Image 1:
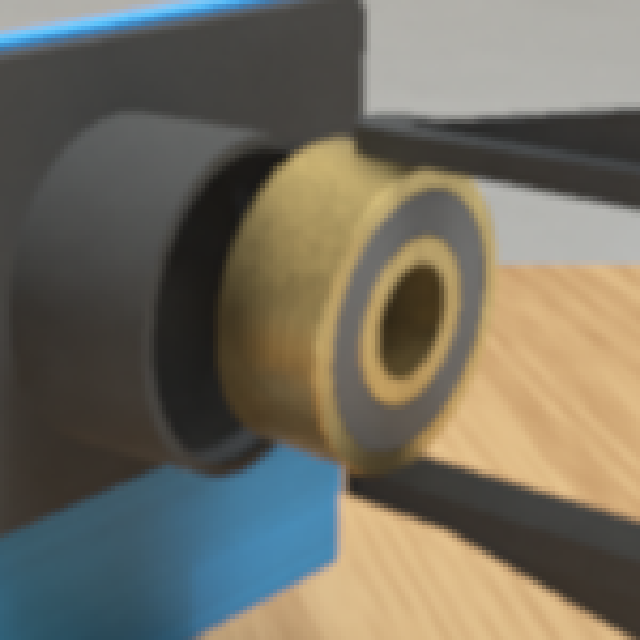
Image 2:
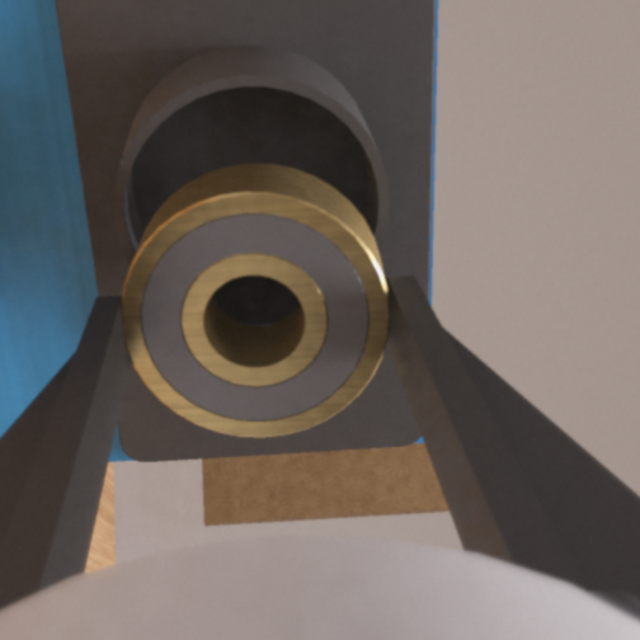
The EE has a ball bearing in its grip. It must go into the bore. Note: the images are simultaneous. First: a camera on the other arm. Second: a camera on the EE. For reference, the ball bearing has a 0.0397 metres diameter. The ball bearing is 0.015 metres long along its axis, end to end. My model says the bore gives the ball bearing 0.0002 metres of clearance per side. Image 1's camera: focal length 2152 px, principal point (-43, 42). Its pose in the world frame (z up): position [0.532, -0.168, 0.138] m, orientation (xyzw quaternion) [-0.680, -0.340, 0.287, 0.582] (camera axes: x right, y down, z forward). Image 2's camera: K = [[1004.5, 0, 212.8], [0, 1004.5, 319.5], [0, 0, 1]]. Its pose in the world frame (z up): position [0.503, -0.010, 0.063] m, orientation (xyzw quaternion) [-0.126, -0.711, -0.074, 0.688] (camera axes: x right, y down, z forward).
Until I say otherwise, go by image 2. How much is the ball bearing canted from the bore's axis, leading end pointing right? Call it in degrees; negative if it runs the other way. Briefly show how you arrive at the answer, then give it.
Leading end at (257, 283)
10 mm back along its center line: (255, 309)
If it were straight, that would be at (259, 312)
The difference has a component of 4.1 px left
At about 6.61 px/mm, that's 4.1 / 6.61 = 0.6 mm
Its back end leans asin(0.6 / 10) = 3° that way, so its leading end points right
So: 3
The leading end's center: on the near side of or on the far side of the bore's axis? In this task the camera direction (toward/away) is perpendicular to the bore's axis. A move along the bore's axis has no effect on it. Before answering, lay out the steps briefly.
Image 2: leading end at (257, 283), bore at (251, 212)
Image 1: leading end at (313, 290), bore at (247, 306)
Let g be the gap along the axis, d the offset away from image 2's camera, and s the offset to the right in image 2
s ≈ 0.1 mm
In image 2 it looks 11.4 mm out along the axis: 0.36 g + 0.93 d = 11.4
In image 1 it looks 7.7 mm out along the axis: 0.84 g + 0.51 d - 0.18 s = 7.7
Solving: g = 2.3 mm, d = 11.4 mm
So: Far side
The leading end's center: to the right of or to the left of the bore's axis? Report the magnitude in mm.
Right, 0.1 mm
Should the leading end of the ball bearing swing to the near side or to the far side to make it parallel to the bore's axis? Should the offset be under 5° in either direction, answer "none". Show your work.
If it were straight, the ball bearing would be seen about 25° from end-on
It's seen about 22° from end-on
Its back end leans 25 - 22 = 3° to the near side, so its leading end points to the far side
So: none
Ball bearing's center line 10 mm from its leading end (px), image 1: (379, 310)
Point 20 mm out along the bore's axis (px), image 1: (388, 337)
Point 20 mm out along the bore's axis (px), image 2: (255, 264)
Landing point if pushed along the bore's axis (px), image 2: (256, 277)
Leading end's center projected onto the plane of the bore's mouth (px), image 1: (297, 286)
